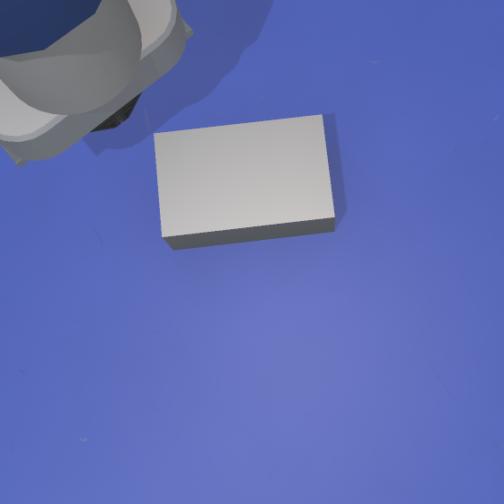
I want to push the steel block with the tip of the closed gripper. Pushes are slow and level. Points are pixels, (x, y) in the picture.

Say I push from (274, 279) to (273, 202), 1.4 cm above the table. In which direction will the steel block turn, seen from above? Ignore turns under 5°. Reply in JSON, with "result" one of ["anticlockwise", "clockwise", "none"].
{"result": "anticlockwise"}
